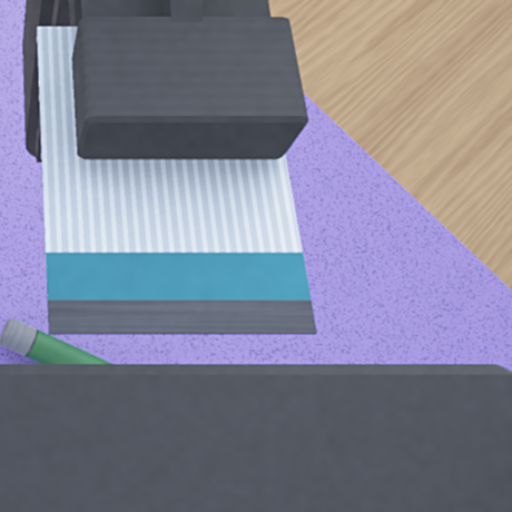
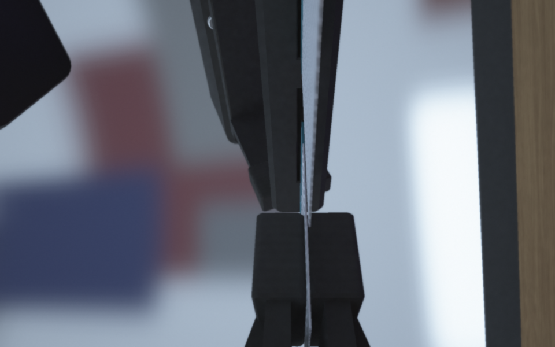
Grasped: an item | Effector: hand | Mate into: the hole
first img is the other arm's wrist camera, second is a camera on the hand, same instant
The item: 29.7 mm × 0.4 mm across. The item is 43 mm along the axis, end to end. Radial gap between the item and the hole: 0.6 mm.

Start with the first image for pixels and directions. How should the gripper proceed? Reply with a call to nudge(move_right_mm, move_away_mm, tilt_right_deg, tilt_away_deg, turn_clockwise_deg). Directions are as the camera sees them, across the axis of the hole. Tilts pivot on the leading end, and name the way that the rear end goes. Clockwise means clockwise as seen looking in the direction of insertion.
nudge(0.0, 0.0, 0, 0, 0)
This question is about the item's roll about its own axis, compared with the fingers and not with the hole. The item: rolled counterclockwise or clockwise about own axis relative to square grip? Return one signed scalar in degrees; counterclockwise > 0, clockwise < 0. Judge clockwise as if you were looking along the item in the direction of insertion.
0.0
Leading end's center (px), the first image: [182, 333]
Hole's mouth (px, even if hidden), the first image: [187, 382]
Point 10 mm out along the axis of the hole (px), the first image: [178, 297]
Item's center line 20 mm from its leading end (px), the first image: [165, 178]
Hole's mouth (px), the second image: [300, 141]
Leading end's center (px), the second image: [301, 158]
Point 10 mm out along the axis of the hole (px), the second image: [301, 173]
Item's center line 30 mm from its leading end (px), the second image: [305, 281]
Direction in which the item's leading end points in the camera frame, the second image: [0.02, -0.76, 0.65]
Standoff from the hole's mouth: 5.6 mm
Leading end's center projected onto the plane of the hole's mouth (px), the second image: [300, 141]
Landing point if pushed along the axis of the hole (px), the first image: [187, 382]
